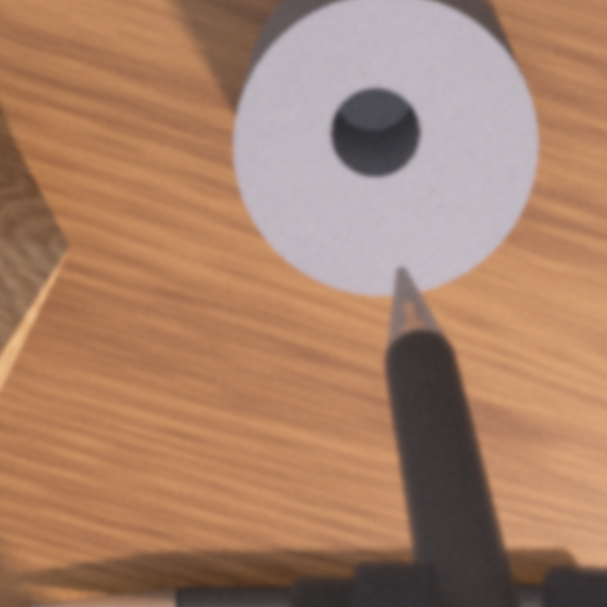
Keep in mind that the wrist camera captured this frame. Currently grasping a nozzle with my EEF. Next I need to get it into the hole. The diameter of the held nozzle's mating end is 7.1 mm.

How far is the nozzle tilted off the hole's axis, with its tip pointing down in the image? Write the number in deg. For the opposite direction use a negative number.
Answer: 0
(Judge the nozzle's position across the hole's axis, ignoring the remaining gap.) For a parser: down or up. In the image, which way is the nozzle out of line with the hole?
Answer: down
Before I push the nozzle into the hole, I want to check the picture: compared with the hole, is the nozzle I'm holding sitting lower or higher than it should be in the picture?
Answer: lower
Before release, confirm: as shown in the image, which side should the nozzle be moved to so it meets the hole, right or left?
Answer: Left
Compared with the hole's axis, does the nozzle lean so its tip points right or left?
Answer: Left
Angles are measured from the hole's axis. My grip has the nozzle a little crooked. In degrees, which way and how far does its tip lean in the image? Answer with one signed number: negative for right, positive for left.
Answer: 2°
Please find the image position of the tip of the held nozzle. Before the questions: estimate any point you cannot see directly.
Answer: (401,272)
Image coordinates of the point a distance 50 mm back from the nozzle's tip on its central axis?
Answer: (439,455)
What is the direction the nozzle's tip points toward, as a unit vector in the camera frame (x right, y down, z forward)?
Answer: [-0.04, -0.47, 0.88]
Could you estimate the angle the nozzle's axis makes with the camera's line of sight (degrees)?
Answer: 20°
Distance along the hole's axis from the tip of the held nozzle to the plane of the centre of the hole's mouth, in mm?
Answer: Hard to tell from nearly end-on: about 49 to 76 mm. A side view would help.
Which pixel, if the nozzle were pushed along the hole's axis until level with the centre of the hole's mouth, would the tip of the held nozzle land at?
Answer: (391,150)
